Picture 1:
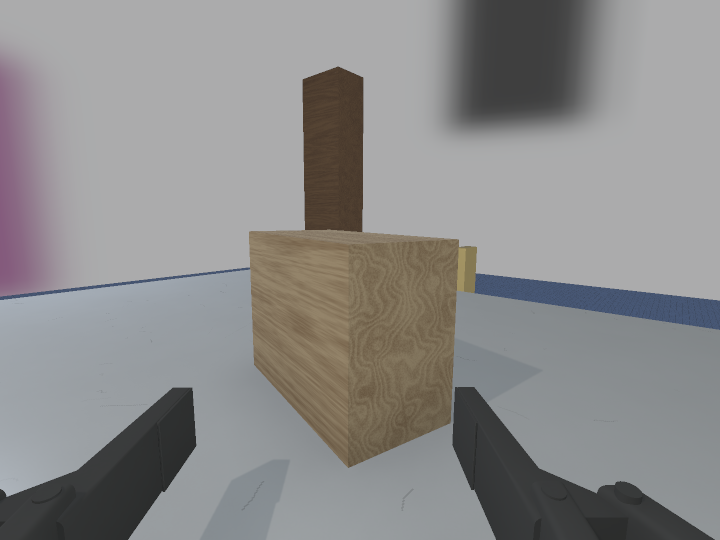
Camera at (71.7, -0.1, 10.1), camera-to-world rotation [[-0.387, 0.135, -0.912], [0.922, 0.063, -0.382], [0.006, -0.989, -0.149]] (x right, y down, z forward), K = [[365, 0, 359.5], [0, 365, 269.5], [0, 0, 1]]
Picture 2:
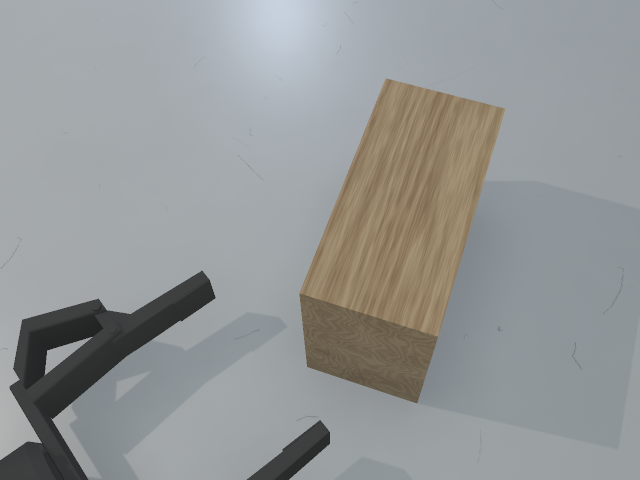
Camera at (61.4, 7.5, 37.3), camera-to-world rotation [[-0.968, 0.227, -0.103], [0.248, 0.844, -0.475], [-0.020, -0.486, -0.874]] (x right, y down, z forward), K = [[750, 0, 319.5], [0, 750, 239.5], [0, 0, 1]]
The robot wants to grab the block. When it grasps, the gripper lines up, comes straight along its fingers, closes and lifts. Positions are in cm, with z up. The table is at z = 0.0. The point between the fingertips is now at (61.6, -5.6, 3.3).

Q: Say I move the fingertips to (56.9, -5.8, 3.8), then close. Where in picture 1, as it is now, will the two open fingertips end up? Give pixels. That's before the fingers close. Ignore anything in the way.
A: (271, 353) and (464, 353)

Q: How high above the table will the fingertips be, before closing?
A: 3.8 cm

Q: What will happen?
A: It slips out as the fingers close.
